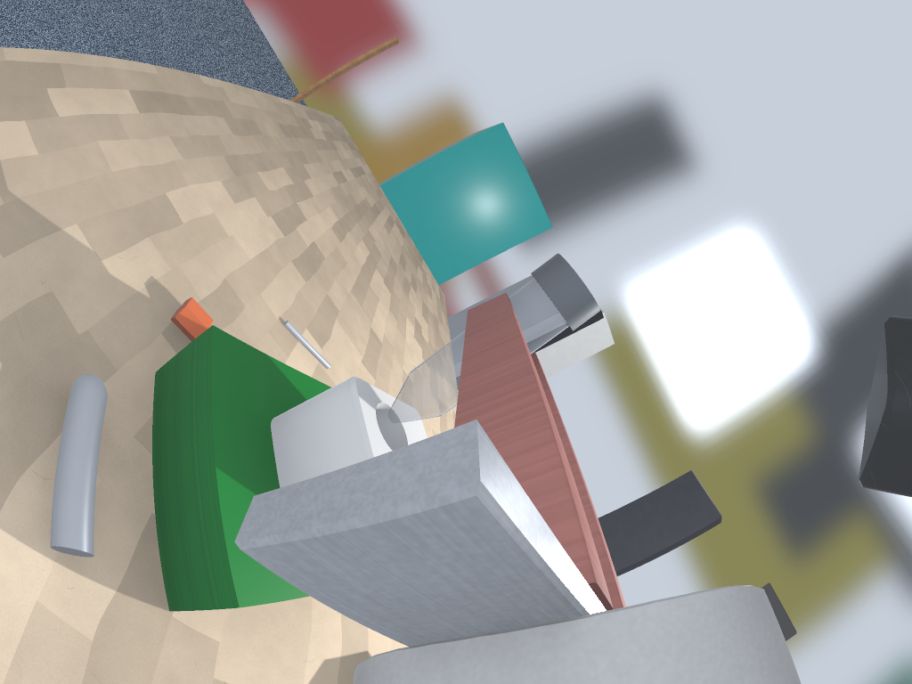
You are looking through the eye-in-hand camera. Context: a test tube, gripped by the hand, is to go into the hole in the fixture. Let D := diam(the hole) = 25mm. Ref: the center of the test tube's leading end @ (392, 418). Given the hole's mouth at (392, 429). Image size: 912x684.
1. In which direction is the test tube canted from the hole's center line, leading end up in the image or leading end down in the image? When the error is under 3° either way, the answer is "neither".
down

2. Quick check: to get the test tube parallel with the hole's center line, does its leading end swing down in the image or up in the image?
up

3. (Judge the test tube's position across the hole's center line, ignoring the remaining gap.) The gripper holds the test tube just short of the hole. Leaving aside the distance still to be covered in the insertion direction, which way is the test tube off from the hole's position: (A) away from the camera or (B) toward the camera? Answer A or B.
A

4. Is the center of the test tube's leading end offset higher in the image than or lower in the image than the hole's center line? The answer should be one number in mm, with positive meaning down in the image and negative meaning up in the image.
-4.3

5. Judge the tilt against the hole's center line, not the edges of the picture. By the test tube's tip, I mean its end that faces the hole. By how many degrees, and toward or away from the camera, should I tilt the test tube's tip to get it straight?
7 degrees, toward the camera.
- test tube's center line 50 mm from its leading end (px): (484, 352)
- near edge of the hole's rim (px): (381, 434)
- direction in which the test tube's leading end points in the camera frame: [-0.77, 0.58, 0.25]
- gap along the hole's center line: 0.7 mm
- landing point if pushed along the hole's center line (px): (390, 418)
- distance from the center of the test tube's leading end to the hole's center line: 5.4 mm
